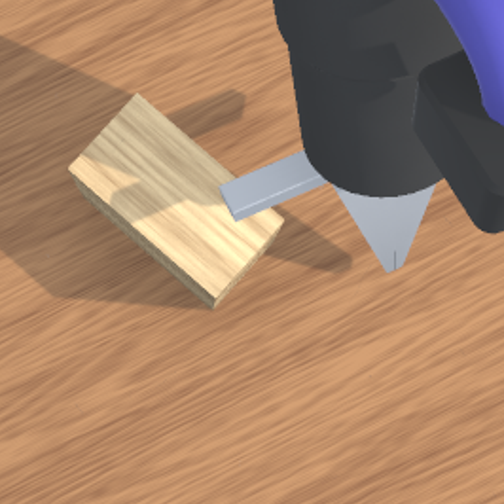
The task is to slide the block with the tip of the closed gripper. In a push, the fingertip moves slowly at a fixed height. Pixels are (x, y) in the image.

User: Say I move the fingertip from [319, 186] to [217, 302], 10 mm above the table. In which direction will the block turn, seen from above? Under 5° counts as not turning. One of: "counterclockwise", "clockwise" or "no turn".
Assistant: clockwise
